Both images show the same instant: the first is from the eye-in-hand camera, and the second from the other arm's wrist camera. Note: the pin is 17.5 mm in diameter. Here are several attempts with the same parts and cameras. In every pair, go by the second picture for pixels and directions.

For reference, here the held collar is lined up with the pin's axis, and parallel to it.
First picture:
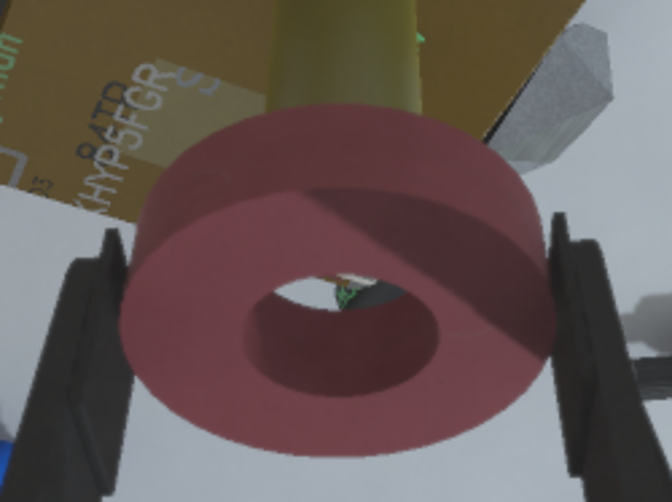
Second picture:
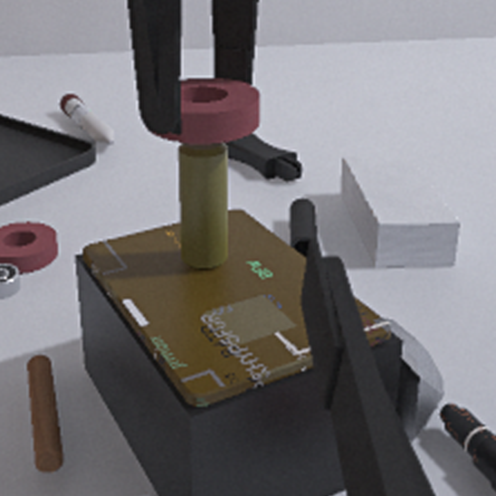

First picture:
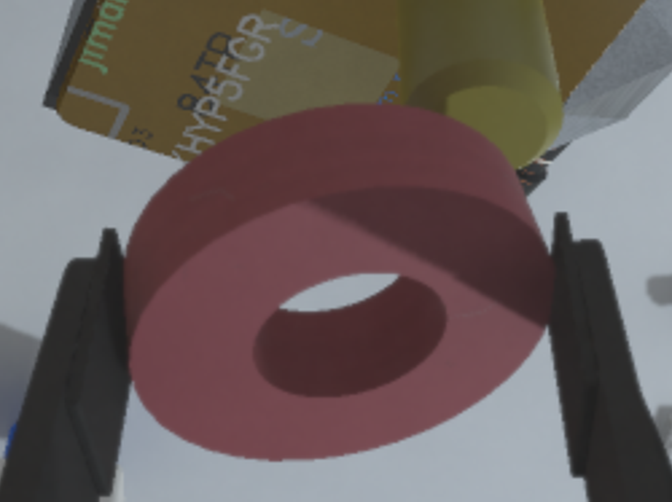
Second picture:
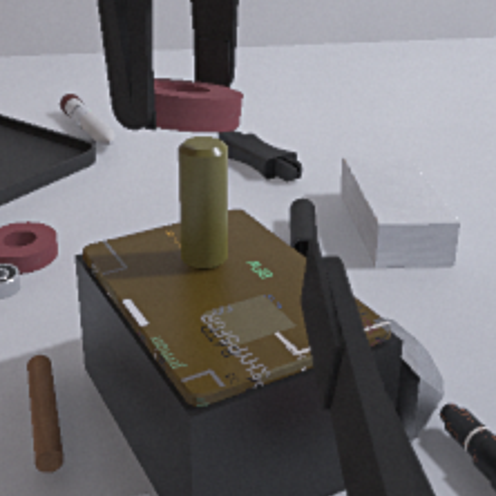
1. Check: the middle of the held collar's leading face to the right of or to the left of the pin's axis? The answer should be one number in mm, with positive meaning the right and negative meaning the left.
-8
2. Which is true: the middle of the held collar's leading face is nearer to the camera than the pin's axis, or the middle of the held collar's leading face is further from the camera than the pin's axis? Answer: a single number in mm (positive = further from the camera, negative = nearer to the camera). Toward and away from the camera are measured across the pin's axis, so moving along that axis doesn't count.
-14
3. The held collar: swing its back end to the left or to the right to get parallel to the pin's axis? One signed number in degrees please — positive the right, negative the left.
-7.2
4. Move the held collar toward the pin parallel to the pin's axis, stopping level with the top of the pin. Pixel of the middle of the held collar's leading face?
(179,159)
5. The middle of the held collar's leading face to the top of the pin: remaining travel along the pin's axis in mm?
14 mm

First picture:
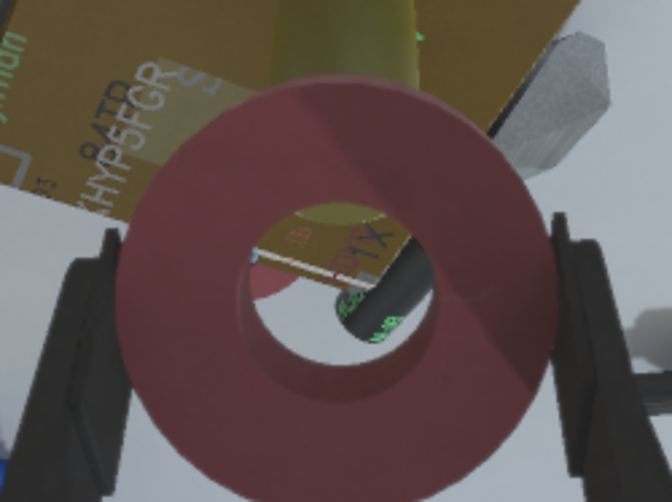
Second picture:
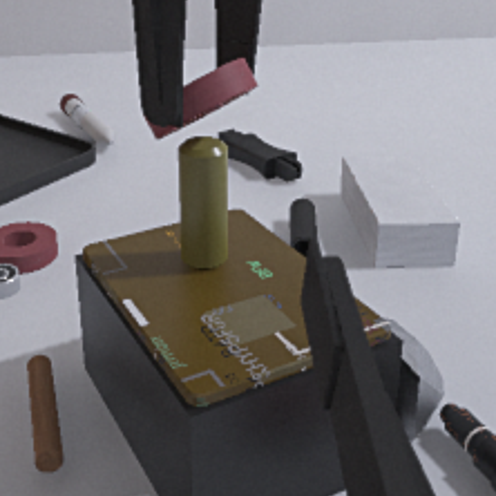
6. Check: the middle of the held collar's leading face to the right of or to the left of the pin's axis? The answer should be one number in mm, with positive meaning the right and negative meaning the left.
2
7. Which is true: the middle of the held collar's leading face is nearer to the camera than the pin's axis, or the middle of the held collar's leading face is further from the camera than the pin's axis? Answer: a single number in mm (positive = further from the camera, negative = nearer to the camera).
-1
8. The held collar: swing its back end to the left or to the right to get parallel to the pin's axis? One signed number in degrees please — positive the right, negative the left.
27.4
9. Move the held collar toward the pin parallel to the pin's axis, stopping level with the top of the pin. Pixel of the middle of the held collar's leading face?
(207,143)
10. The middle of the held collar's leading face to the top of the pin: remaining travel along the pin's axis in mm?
11 mm

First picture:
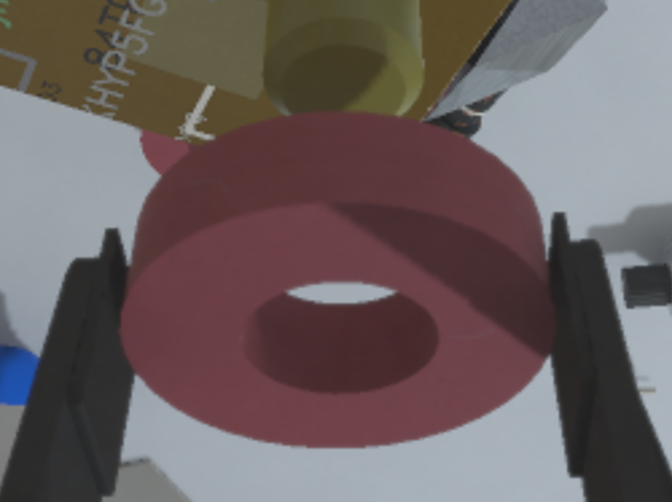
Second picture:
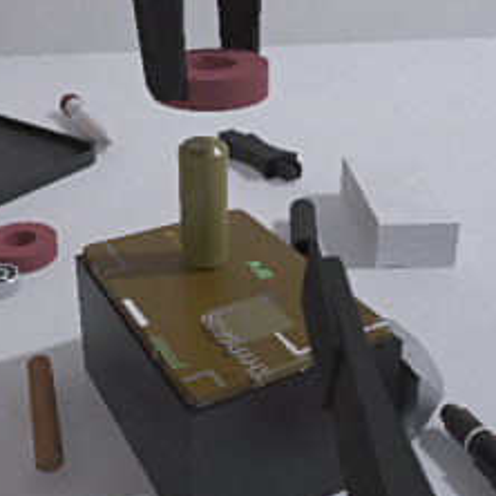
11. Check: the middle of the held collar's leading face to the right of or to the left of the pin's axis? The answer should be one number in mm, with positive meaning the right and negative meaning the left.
3
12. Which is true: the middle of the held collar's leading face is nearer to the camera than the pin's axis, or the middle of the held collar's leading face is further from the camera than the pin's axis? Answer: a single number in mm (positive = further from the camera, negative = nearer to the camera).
-2
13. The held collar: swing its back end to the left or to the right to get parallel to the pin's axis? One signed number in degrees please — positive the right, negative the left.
0.0
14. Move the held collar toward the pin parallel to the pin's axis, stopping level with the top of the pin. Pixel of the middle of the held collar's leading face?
(210,144)
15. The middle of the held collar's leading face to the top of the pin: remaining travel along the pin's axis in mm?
19 mm

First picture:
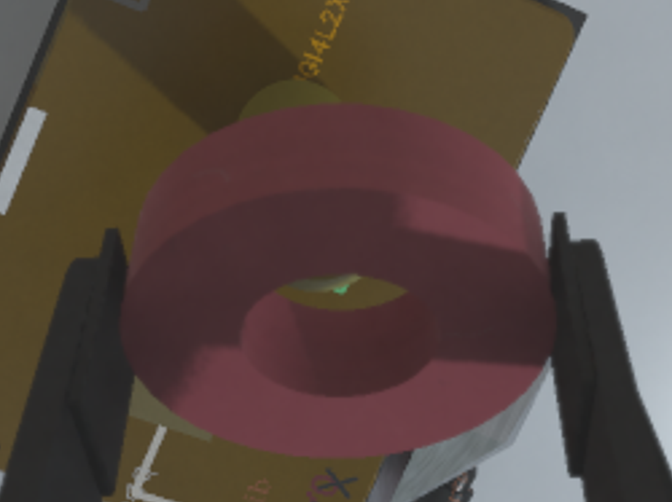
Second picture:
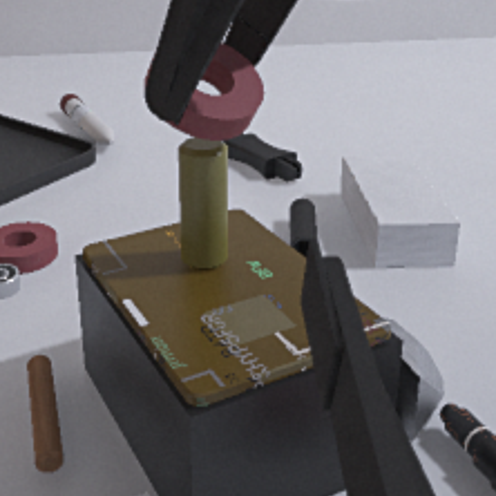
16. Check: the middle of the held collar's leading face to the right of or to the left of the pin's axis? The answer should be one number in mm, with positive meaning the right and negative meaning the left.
-1
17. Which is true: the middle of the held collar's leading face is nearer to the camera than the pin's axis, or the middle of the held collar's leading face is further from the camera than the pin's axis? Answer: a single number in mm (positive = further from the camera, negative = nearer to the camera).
2
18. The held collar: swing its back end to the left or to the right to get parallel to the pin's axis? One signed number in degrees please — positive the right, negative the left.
-19.4
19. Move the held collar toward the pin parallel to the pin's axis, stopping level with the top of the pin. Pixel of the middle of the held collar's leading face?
(199,141)
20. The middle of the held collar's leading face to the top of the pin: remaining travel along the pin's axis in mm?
16 mm
